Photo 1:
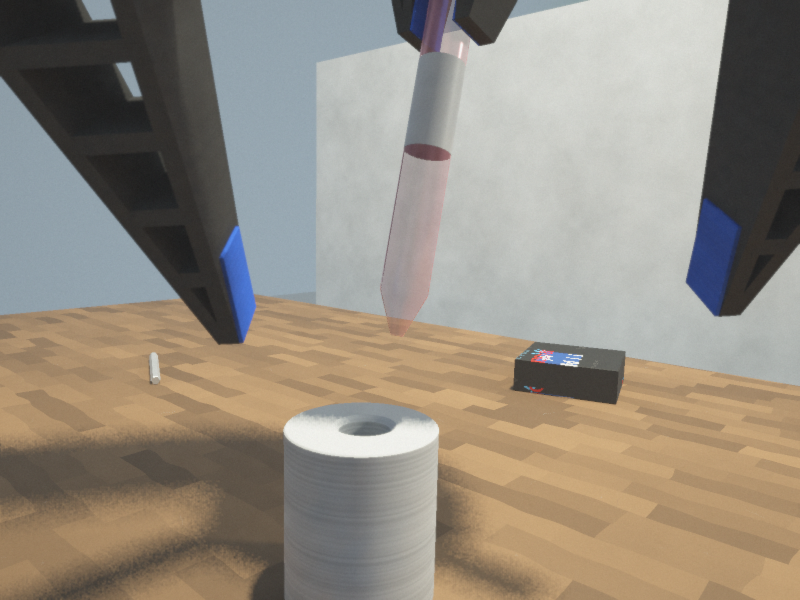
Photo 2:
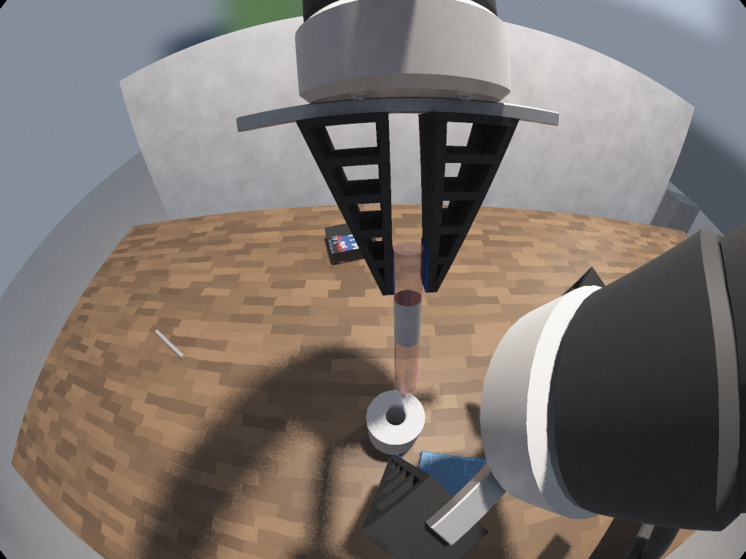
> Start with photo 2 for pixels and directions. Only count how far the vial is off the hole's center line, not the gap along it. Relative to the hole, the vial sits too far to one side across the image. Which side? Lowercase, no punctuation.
right
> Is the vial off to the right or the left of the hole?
It's off to the right.
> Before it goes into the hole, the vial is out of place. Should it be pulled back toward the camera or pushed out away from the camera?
Pulled back
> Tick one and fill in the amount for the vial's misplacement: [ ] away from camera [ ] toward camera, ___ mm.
Away from camera, 8 mm
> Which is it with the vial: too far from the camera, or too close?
Too far from the camera, 8 mm.
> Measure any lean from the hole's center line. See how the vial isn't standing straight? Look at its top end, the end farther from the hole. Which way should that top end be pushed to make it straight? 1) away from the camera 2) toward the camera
2
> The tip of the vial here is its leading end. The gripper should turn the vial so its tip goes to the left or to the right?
So the tip goes to the left.
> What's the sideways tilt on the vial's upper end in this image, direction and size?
Left, 4°
